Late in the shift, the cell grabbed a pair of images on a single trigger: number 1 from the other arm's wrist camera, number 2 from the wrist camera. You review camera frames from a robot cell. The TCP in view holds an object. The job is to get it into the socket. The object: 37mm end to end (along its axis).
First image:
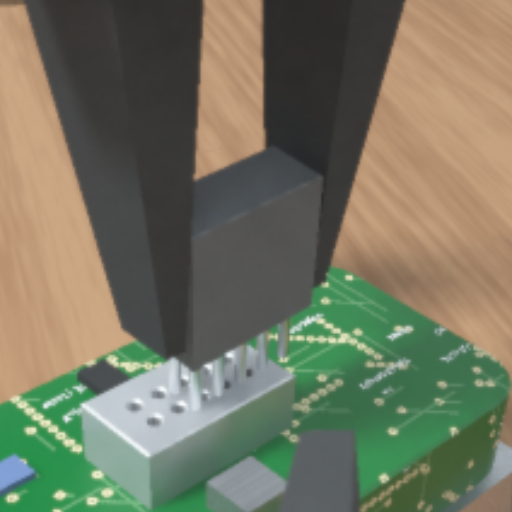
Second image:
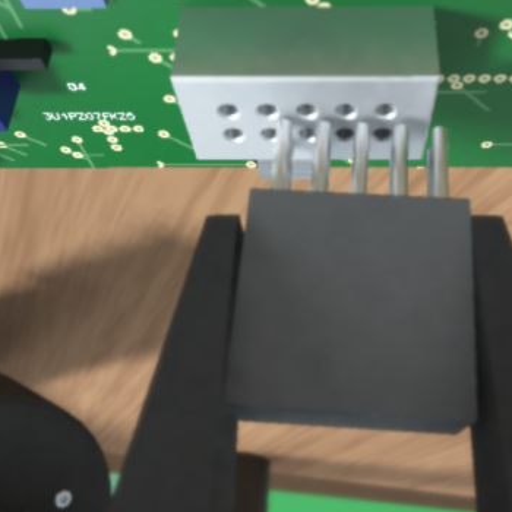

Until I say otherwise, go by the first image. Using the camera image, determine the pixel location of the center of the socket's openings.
(191,388)
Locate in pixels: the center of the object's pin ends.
(230,371)
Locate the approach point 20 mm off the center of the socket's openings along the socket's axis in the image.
(190,289)
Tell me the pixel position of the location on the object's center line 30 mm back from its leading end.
(234,228)
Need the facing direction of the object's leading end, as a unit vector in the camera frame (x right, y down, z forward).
[-0.12, 0.68, 0.72]
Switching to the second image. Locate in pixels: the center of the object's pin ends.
(361,137)
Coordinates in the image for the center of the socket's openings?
(307,123)
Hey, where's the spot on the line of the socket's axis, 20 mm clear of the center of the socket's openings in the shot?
(303,259)
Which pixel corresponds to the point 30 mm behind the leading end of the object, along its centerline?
(351,358)
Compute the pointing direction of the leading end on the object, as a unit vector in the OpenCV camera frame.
[0.06, -0.91, 0.40]
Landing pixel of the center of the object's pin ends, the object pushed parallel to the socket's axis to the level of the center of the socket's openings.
(361,131)
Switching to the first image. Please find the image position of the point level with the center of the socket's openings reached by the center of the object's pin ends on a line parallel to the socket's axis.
(230,376)
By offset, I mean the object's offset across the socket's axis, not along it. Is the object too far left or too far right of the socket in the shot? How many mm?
Right, 7 mm
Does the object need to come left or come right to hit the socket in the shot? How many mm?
Left, 7 mm
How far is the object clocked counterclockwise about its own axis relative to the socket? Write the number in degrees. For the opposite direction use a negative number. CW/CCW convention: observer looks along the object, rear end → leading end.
0
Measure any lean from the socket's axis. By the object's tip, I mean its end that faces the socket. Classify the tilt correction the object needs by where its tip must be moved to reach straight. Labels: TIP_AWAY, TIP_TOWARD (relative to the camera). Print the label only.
TIP_TOWARD
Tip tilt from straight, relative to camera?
5° away from the camera.
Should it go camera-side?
Yes.
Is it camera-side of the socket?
No.
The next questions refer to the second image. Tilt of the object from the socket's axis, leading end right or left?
Right
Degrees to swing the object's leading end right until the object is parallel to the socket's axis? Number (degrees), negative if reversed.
-3
